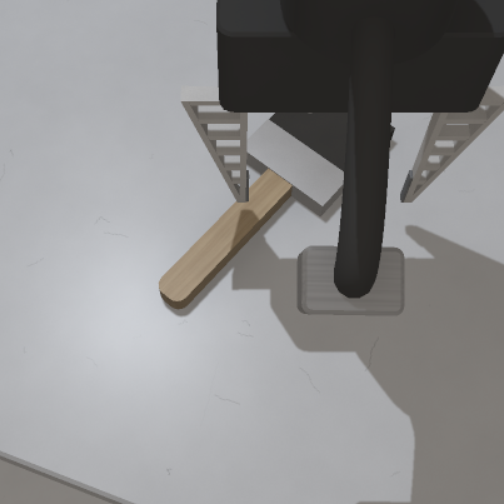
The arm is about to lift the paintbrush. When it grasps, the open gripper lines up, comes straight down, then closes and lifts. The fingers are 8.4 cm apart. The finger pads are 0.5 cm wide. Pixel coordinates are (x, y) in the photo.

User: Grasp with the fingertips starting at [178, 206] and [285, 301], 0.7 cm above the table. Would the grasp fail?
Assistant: No
